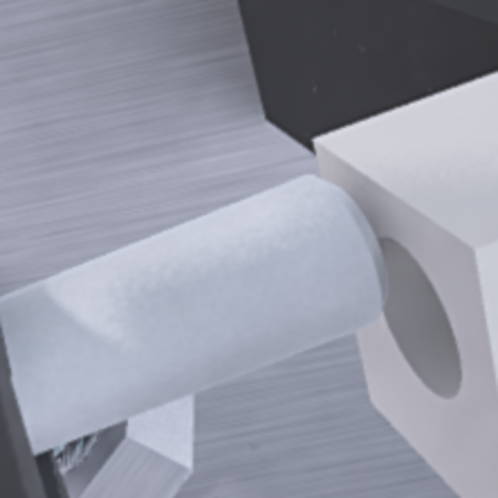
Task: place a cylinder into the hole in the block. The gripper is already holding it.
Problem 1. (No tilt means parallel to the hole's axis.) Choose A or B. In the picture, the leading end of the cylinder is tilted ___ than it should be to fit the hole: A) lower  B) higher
B
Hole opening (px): (414, 317)
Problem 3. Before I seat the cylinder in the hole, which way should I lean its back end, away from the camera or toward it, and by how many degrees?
Away from the camera, by 2 degrees.
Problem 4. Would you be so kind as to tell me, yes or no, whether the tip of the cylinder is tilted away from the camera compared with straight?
Yes
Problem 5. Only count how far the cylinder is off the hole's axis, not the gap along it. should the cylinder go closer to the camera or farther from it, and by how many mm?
closer to the camera, 3.2 mm
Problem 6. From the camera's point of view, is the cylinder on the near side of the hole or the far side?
The far side.
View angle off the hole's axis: 72°
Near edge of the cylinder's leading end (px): (374, 233)
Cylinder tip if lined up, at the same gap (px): (397, 322)
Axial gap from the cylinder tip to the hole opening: 1.5 mm
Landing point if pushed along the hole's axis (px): (368, 238)
